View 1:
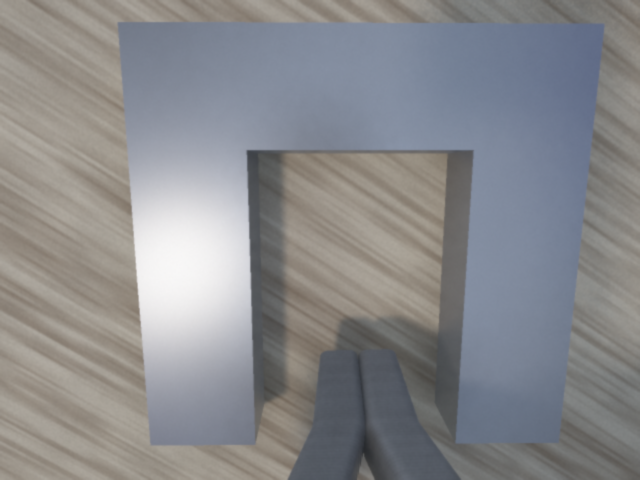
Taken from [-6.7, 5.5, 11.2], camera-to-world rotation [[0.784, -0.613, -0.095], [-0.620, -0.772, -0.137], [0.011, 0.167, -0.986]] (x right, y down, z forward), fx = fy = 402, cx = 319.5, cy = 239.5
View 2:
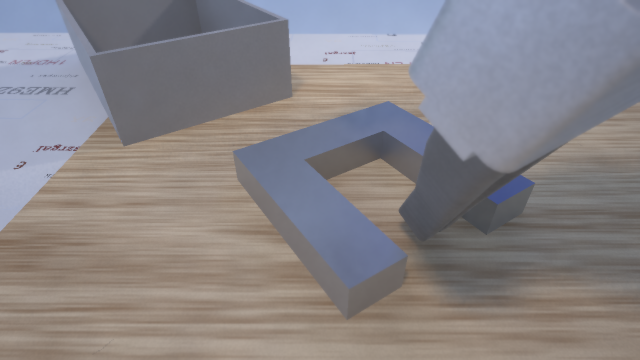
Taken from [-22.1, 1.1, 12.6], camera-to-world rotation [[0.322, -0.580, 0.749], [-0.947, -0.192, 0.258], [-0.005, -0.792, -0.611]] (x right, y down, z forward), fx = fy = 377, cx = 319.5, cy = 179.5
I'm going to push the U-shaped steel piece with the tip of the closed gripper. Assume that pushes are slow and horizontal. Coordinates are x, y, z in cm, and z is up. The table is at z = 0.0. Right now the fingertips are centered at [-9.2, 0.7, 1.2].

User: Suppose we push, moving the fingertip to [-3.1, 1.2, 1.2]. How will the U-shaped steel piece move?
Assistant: It slides, and turns counterclockwise by about 25° (seen from above).
